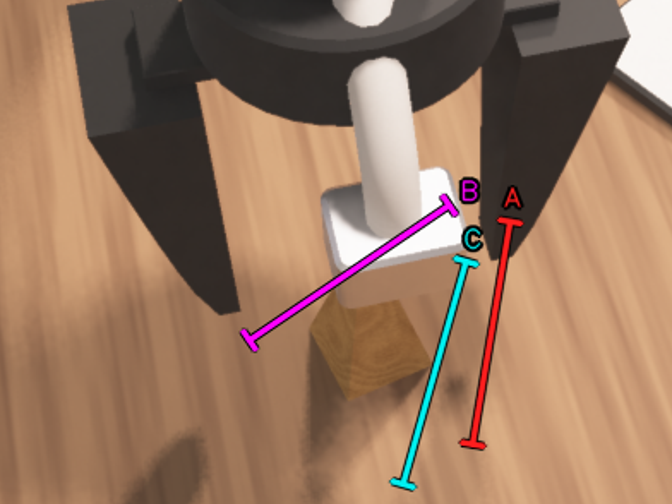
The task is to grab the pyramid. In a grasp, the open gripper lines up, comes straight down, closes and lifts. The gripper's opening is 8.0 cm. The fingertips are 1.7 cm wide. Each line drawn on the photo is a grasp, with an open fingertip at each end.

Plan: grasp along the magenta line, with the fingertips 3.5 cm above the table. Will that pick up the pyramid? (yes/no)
yes
